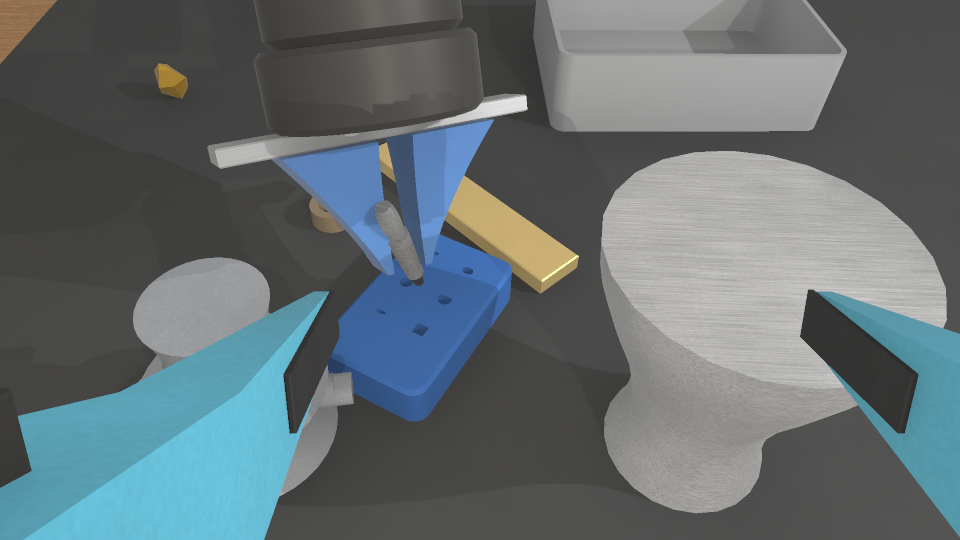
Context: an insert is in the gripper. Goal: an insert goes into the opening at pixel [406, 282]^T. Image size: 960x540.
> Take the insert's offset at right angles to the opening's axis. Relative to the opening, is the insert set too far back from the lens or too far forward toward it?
Too far forward toward the lens, 3 mm.
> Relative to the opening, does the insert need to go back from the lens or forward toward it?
Back from the lens, 3 mm.
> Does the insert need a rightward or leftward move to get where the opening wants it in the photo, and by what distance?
Leftward, 5 mm
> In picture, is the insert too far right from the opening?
Yes
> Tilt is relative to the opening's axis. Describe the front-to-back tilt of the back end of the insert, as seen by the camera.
Leaning toward the camera
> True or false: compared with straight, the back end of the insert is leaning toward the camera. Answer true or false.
true
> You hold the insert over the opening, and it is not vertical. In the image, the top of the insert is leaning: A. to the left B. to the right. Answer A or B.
A
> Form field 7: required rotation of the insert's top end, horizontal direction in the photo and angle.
Right, 15°
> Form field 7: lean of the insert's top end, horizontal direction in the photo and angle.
Left, 15°
